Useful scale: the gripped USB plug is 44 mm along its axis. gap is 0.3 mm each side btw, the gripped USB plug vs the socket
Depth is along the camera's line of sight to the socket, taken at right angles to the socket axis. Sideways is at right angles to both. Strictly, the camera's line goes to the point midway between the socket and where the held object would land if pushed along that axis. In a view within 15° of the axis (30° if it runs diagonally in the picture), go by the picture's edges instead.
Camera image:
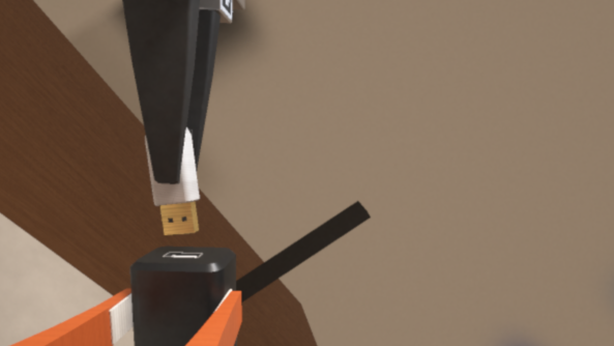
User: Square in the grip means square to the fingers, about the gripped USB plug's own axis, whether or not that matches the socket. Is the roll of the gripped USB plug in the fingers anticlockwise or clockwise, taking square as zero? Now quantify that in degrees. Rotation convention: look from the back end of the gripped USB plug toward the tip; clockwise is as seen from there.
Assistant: 0°
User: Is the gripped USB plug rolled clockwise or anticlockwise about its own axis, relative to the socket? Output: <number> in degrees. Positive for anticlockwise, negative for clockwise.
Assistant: 0
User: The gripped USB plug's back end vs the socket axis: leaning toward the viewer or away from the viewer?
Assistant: away
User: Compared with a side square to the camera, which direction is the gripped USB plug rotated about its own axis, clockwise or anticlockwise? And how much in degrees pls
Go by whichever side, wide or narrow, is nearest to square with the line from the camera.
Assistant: clockwise, 23°
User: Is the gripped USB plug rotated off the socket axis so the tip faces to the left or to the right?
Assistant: right
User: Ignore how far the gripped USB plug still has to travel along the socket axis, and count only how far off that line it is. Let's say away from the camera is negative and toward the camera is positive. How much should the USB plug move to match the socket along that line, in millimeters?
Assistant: +4 mm
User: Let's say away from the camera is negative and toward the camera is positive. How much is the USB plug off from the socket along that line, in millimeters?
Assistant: -4 mm
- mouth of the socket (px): (183, 255)
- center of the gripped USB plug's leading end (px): (181, 233)
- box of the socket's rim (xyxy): [163, 252, 201, 257]
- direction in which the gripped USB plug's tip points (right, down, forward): [0.10, 0.99, 0.10]
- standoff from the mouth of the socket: 7 mm
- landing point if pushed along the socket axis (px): (182, 251)
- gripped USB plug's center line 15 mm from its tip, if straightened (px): (180, 195)
